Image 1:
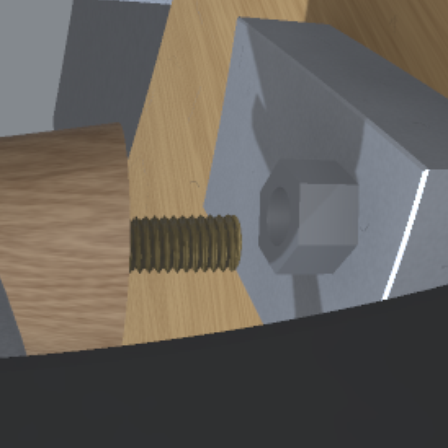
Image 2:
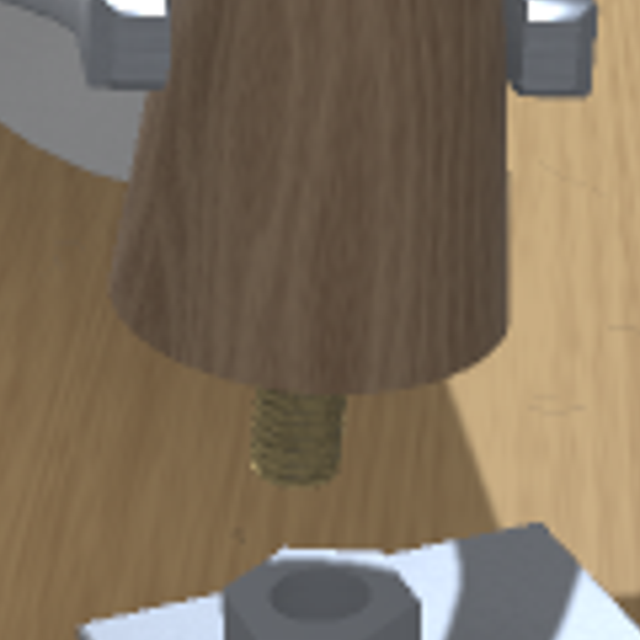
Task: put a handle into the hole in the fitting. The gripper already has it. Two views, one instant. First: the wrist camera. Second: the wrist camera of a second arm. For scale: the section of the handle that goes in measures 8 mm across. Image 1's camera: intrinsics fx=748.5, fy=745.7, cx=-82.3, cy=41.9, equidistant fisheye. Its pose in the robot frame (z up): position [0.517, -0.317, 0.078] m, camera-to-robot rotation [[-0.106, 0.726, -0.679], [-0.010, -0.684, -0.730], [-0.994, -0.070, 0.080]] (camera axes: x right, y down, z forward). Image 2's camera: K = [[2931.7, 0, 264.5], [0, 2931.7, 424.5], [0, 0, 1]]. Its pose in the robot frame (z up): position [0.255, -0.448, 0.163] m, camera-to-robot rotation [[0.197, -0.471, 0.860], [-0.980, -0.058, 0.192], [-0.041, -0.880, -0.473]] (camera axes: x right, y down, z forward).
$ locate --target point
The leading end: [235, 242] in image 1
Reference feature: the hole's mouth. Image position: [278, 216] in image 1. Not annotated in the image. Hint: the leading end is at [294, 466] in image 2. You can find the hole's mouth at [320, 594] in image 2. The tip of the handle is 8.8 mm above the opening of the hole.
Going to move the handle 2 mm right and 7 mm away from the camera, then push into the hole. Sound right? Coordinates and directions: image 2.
Not yet. That move goes the wrong way. Tilt the handle's back end 6° left, pivoting on its leading end. Move the handle 2 mm right and 7 mm towards the camera. Then guide it straight in.
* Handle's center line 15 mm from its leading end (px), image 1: [127, 244]
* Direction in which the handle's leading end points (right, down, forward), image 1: [0.99, 0.00, -0.17]
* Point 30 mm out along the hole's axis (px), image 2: [308, 274]
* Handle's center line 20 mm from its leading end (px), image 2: [313, 257]
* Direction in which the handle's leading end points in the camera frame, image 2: [-0.07, 0.86, 0.50]
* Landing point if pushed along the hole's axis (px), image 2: [298, 555]
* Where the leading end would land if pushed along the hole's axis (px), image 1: [292, 243]
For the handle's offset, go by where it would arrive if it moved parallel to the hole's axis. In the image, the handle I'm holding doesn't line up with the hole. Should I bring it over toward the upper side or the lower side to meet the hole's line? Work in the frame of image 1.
upper
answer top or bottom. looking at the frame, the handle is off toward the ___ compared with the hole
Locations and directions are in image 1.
bottom
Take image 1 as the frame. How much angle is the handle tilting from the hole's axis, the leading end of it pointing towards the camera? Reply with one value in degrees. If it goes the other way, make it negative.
6
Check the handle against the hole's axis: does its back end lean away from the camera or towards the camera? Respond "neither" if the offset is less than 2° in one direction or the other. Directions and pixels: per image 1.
Away
